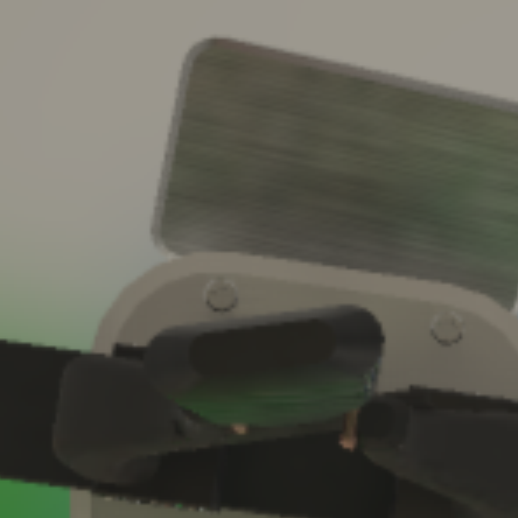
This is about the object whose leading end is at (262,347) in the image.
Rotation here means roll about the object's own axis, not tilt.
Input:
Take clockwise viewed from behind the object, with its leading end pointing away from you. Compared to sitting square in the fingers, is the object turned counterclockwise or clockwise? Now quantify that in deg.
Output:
clockwise, 16°

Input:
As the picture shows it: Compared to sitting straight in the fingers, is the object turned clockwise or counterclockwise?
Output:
counterclockwise

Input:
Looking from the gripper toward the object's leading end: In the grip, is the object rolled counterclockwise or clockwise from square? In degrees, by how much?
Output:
clockwise, 16°

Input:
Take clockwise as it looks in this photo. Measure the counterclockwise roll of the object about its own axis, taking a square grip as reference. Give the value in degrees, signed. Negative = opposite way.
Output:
16
